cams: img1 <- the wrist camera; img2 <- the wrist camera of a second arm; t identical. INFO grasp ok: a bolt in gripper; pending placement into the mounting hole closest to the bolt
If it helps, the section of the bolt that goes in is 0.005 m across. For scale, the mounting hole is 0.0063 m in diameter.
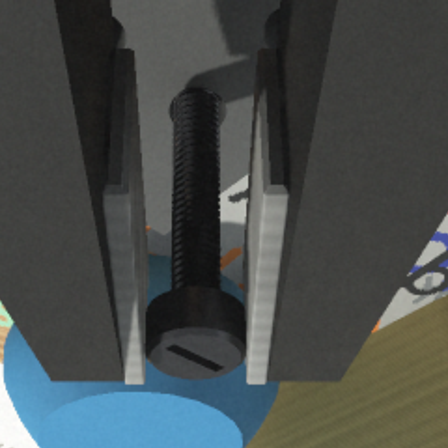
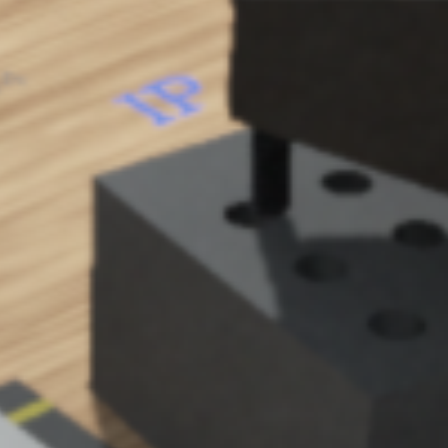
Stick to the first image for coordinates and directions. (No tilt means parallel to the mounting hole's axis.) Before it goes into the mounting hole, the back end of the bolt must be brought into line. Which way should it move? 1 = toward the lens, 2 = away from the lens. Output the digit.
1
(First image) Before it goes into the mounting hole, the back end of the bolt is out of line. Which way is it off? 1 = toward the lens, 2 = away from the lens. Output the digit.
2
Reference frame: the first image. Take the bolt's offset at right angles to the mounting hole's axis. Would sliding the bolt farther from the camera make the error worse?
No
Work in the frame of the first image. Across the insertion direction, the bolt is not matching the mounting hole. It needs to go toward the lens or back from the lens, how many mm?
Back from the lens, 2.4 mm.
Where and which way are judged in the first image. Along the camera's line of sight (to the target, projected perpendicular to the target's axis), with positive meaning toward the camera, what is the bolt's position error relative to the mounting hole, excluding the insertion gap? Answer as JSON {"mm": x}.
{"mm": 2.4}
